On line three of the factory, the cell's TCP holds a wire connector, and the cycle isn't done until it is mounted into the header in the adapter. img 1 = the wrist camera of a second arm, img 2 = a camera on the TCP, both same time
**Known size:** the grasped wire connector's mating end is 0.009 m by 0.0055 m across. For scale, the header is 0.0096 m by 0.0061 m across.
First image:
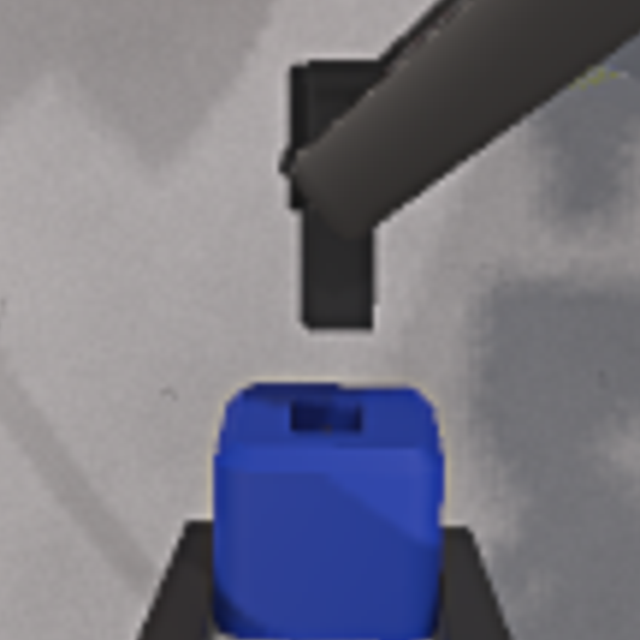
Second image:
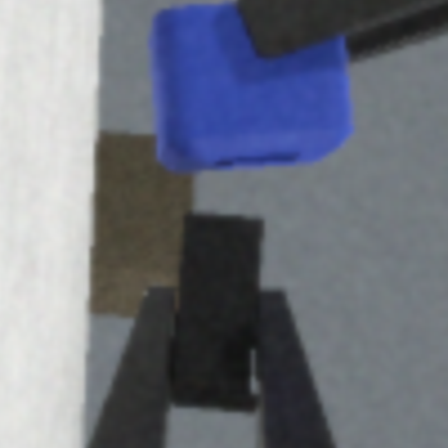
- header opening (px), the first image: (327, 415)
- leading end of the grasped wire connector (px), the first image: (335, 328)
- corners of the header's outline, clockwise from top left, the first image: (292, 398), (363, 400), (364, 434), (289, 433)
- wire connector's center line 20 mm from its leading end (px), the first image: (339, 85)
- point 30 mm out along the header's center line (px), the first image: (334, 42)
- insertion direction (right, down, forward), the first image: [0.00, 0.95, 0.31]
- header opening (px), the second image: (258, 159)
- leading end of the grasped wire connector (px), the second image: (224, 216)
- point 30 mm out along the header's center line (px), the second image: (280, 423)
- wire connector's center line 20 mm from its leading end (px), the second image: (209, 393)
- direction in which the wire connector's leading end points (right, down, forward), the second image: [0.09, -0.99, 0.08]
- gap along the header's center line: 6 mm
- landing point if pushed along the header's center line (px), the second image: (219, 161)
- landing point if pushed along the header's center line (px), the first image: (334, 400)
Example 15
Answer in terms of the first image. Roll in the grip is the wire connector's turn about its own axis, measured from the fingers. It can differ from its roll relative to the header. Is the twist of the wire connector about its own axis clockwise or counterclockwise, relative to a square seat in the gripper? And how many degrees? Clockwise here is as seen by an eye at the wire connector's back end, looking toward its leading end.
0 degrees
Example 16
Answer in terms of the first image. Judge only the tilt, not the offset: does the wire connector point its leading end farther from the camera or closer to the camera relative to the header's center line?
closer
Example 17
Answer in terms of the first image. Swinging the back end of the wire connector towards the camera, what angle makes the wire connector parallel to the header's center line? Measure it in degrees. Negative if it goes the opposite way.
+10
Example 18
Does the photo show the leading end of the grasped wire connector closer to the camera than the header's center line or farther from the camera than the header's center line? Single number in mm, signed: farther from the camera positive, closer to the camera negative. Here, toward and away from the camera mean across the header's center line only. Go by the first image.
+4
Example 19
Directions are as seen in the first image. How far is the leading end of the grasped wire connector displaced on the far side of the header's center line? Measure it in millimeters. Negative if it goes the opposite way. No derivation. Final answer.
+4
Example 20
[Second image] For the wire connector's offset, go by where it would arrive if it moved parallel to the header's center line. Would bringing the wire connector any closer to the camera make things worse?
Yes
